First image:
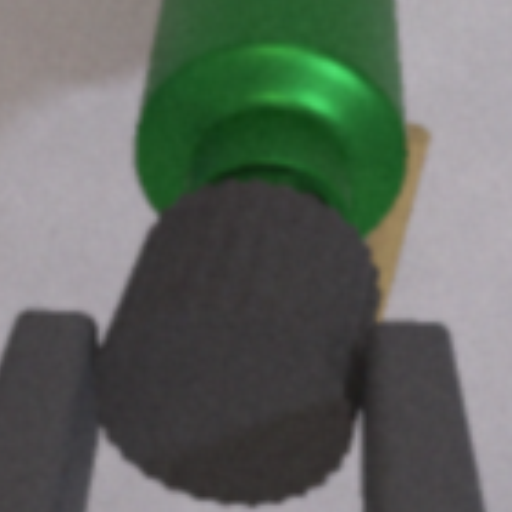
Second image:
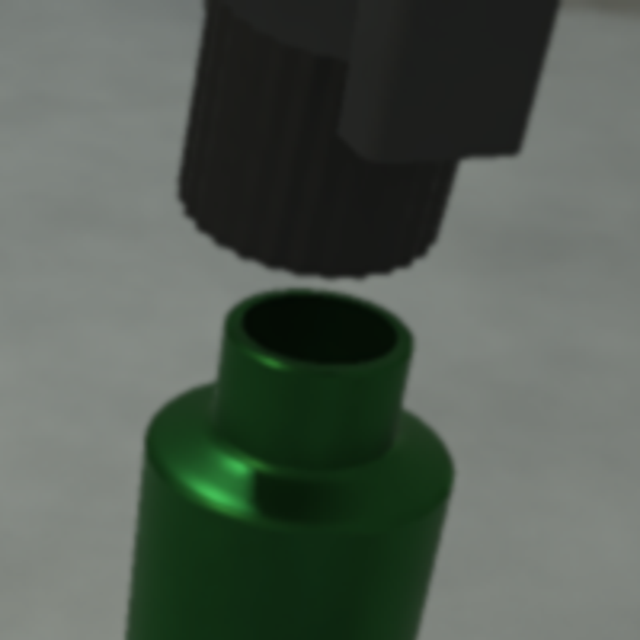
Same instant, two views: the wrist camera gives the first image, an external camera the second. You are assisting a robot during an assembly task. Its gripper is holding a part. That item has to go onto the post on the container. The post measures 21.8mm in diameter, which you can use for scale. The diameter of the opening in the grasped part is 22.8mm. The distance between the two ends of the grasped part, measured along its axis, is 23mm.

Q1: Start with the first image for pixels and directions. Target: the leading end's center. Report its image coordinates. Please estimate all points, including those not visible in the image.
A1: [260, 280]
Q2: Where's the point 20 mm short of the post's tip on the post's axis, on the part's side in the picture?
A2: [259, 335]
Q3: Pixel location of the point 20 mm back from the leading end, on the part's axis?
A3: [224, 397]
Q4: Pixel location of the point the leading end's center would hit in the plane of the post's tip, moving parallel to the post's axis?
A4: [264, 206]
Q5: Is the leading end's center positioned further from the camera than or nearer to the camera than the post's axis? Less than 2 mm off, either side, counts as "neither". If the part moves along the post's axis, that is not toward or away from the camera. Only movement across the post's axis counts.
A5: nearer
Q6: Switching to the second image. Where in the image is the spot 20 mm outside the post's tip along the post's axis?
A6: [348, 153]
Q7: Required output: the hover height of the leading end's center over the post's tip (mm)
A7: 14.7 mm
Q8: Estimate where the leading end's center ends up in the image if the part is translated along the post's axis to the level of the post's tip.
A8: [288, 331]
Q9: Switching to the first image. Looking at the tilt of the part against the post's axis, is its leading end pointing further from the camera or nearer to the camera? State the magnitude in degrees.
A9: nearer, 1 degree
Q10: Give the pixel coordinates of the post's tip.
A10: [266, 231]
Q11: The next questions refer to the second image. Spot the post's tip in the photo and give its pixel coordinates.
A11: [319, 328]
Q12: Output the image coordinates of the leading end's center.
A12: [308, 205]
